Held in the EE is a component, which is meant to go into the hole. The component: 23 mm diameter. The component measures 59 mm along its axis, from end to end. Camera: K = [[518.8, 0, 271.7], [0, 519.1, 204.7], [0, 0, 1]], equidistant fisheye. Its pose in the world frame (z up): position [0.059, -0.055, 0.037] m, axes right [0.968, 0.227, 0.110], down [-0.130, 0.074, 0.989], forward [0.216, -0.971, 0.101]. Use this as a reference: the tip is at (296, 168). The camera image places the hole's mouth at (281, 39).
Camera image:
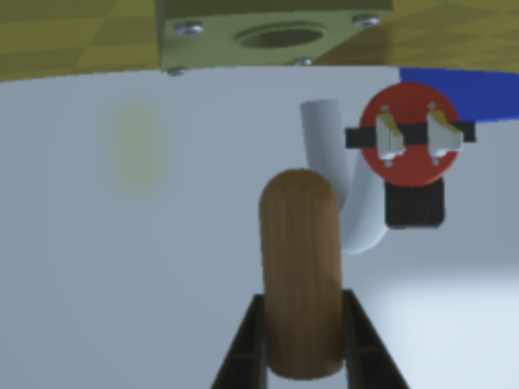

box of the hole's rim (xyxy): [238, 28, 323, 49]
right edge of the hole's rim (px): (323, 35)
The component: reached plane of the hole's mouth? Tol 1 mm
no
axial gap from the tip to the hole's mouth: 35.9 mm
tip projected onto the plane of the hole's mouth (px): (282, 44)
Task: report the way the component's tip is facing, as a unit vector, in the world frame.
[0.05, 0.01, -1.00]
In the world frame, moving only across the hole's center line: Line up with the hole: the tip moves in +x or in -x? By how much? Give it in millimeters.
-x, 1.9 mm
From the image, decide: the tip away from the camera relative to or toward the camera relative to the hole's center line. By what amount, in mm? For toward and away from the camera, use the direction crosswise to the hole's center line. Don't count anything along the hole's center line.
Unclear from this view: somewhere between 2.0 mm away and 14.0 mm away. I'd look again from closer, or from another side.
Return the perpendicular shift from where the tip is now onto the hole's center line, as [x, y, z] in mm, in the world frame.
[-1.9, 6.4, 0.0]
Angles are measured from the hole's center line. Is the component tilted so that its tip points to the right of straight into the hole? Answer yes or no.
yes
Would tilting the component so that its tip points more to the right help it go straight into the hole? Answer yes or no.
no
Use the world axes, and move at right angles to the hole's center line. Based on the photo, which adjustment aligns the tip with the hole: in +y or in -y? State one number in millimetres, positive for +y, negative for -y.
6.4
